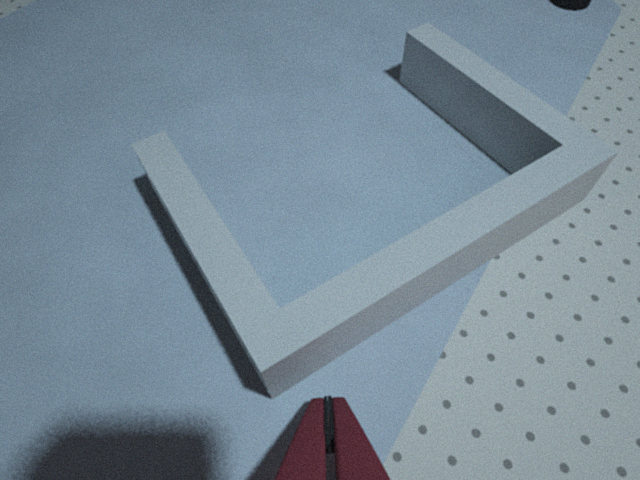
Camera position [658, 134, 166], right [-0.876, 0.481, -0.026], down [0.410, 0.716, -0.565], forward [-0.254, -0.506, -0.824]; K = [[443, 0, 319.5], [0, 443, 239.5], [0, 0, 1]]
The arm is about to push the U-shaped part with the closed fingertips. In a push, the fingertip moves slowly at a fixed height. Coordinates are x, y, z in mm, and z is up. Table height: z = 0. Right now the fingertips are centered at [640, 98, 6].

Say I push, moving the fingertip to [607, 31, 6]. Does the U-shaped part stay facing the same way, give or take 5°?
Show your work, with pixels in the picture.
The push goes from [328, 404] to [318, 230].
In the picture, it goes mostly up.
The center of mass is at [392, 200]. Projected to the push's height, it's at [389, 213].
The push's line passes left of the center of mass.
Pushing up, left of the center of mass, turns it clockwise.
Answer: No

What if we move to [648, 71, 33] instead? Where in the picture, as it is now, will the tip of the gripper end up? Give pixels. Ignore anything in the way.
[263, 319]

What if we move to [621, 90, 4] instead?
[363, 361]

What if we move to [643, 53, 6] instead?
[265, 307]
